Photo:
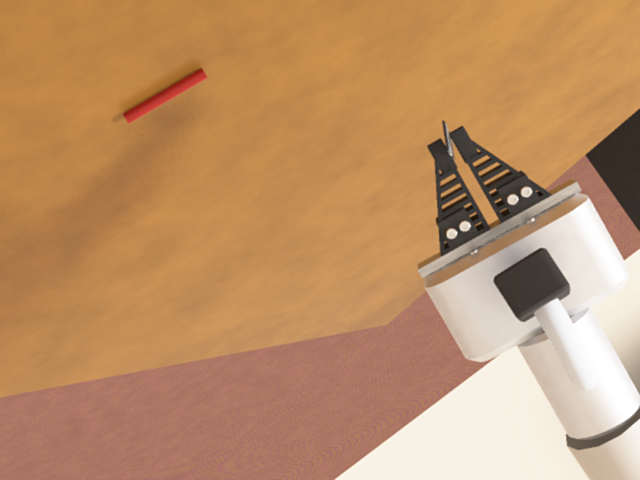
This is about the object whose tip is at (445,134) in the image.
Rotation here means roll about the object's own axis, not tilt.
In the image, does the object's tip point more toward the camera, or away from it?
Toward
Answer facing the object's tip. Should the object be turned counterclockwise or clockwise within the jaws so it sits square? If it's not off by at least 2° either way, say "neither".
Counterclockwise
